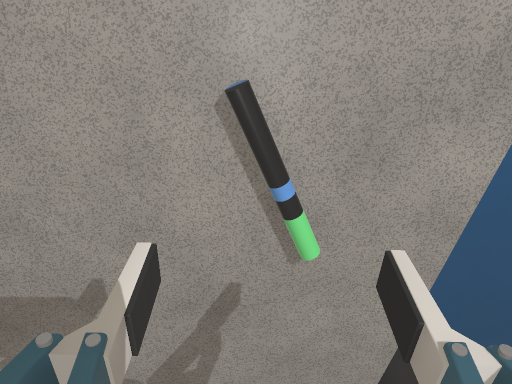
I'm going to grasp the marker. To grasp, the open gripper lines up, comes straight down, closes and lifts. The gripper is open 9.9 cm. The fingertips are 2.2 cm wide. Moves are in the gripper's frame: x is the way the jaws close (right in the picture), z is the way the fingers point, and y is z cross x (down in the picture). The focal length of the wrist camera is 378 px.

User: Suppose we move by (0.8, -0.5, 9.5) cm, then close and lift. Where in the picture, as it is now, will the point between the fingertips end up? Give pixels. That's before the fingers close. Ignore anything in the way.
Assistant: (278, 162)

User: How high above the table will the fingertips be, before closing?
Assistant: 1.3 cm

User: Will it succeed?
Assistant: No
